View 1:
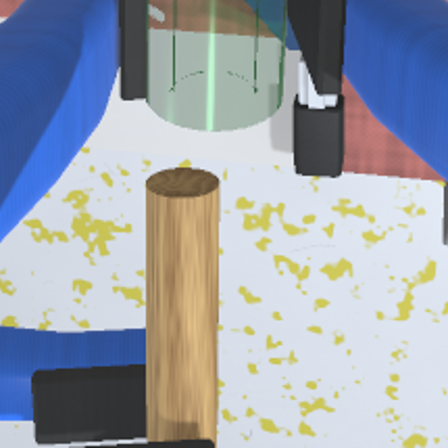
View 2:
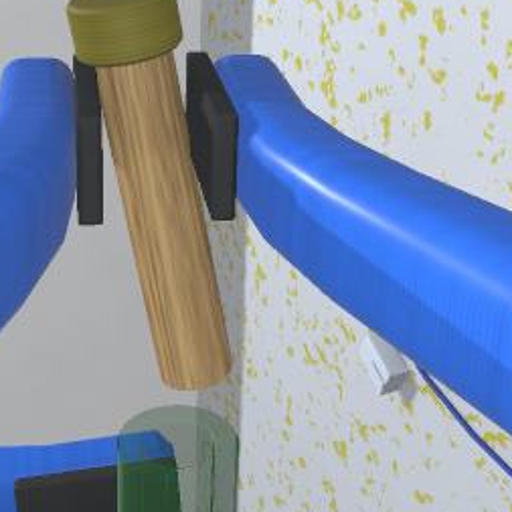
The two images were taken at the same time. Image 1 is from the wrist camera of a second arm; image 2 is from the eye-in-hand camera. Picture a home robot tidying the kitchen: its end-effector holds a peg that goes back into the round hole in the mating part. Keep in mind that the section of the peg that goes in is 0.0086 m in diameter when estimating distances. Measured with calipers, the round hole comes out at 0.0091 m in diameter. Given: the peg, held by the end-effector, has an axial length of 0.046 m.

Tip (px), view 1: (182, 182)
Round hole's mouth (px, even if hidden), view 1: (214, 94)
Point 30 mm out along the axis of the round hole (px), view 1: (208, 310)
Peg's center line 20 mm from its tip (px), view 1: (182, 339)
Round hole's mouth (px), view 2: (178, 441)
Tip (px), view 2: (196, 368)
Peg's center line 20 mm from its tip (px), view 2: (165, 216)
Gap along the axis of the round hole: 12.5 mm
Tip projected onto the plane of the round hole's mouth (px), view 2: (194, 457)
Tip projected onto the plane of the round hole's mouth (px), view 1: (183, 87)

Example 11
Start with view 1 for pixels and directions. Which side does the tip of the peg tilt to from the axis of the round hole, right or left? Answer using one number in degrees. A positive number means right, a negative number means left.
-1

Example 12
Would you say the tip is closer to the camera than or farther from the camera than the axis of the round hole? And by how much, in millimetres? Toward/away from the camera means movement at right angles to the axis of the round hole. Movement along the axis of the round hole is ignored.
1.3 mm farther

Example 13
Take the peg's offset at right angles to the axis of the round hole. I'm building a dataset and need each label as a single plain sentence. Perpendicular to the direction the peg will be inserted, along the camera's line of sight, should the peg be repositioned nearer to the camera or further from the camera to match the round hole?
It should be repositioned nearer to the camera.

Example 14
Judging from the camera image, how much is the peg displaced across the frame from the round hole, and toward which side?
3.4 mm toward the left

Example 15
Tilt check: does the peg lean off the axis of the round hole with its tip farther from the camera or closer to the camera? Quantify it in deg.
11° farther

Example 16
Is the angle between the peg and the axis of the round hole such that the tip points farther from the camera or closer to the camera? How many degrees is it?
11° farther
